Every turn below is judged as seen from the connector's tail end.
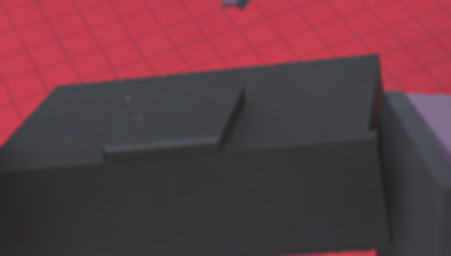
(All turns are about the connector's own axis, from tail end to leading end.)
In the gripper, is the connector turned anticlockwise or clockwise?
Anticlockwise

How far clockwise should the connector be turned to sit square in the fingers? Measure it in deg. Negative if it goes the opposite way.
11

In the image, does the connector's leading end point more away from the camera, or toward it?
Away
